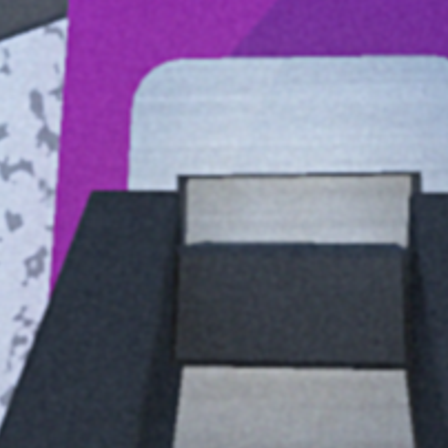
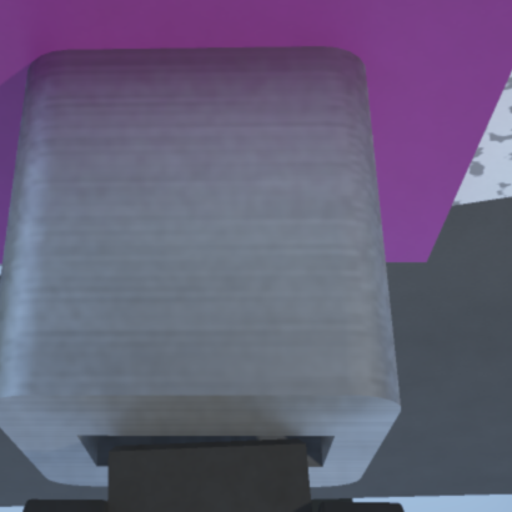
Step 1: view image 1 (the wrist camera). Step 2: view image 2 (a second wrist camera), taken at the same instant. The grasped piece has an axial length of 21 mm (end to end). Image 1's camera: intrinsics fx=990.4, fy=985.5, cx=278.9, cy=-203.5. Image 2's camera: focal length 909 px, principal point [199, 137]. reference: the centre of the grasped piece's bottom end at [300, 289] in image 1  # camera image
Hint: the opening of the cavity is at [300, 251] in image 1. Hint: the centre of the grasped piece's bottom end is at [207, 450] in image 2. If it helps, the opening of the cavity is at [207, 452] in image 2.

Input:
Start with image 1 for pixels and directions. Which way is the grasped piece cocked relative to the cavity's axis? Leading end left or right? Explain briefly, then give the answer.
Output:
Leading end at [300, 289]
20 mm back along its center line: [290, 306]
If it were straight, that would be at [301, 305]
The difference has a component of 10.9 px left
At about 12.03 px/mm, that's 10.9 / 12.03 = 0.9 mm
Its back end leans asin(0.9 / 20) = 3° that way, so its leading end points right
Answer: Right
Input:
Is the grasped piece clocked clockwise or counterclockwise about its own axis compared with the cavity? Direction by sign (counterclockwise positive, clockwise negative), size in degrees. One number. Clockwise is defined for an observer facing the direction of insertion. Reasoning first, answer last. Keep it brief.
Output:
Across its leading end, its midline runs from [210, 288] to [391, 291]
Matched to the cavity, that would run from [210, 290] to [391, 288]
So it's rolled about 1° clockwise
Answer: -1
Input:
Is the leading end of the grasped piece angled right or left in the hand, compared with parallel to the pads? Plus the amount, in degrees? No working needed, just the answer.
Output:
Right, 3°
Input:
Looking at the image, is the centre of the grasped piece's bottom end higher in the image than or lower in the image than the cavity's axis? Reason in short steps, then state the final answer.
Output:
Leading end at [300, 289], cavity at [300, 251]
Gap along the axis ≈ 0.6 mm
Pushed straight in, it lands at [300, 289]
Its miss has a component of 38.2 px toward the bottom of the picture
Scale that way ≈ 10.72 px/mm
Offset = 38.2 / 10.72 = 3.6 mm
Answer: Lower
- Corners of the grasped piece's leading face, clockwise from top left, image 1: [212, 248], [390, 250], [392, 333], [209, 330]
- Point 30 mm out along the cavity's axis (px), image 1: [302, 263]
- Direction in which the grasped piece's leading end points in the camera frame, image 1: [0.06, 0.39, 0.92]
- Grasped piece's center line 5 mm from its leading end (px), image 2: [209, 501]
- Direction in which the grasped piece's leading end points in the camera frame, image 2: [-0.04, -0.85, 0.52]
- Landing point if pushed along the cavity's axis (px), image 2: [207, 444]
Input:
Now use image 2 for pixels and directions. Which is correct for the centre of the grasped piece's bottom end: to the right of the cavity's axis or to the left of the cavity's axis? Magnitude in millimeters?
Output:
0.0 mm
